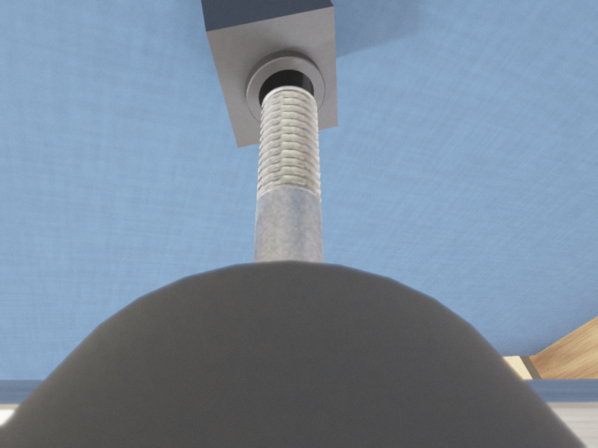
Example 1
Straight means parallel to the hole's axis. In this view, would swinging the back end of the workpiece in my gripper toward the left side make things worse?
Yes
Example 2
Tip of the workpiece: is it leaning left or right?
Right.
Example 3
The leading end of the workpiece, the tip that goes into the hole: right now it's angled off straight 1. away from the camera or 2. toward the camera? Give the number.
2
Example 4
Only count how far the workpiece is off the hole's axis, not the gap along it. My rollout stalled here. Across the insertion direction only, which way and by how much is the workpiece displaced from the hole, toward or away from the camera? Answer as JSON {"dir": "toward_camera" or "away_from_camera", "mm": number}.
{"dir": "toward_camera", "mm": 4}
